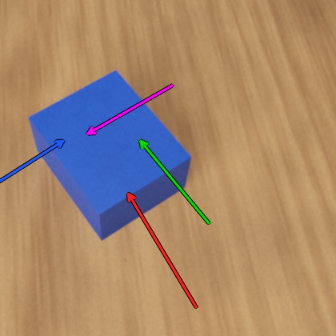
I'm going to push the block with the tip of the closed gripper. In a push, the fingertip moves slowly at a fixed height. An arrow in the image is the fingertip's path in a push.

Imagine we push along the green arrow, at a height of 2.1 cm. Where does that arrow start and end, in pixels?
From (208, 223) to (140, 141)

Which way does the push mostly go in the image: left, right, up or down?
up

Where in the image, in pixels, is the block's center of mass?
(108, 153)

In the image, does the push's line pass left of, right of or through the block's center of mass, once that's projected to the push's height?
Right of it

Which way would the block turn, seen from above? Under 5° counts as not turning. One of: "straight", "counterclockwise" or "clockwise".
counterclockwise
